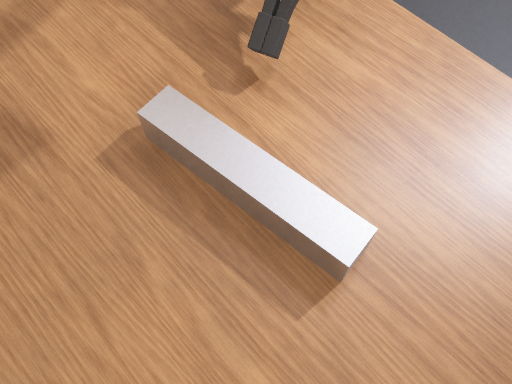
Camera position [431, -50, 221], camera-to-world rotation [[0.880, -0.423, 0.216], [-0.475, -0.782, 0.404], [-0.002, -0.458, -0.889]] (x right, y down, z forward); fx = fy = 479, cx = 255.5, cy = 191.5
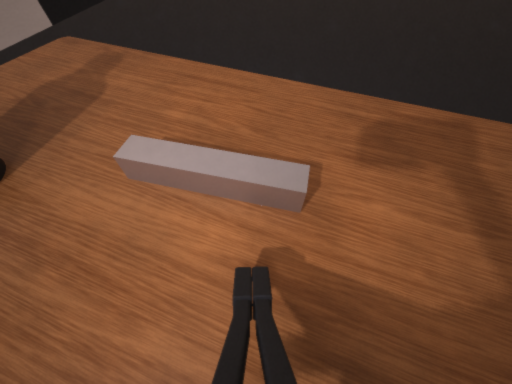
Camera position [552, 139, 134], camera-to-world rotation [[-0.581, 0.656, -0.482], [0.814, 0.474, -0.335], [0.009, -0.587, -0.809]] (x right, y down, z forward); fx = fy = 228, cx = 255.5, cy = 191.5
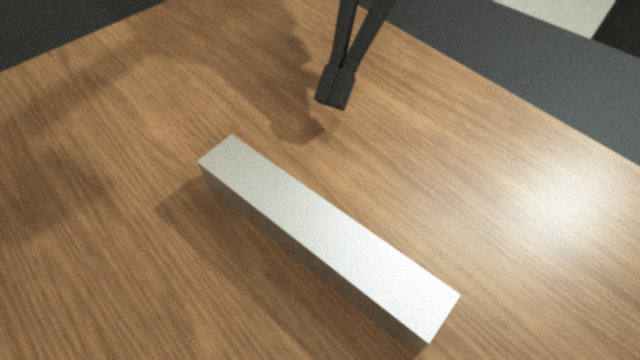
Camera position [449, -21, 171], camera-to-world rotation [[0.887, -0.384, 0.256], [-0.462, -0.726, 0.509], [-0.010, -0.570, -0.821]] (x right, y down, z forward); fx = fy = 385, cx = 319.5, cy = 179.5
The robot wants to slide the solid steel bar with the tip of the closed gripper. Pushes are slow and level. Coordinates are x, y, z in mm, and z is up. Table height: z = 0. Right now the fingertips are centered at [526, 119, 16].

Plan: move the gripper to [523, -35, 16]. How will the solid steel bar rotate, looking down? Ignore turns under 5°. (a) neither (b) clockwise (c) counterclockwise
a
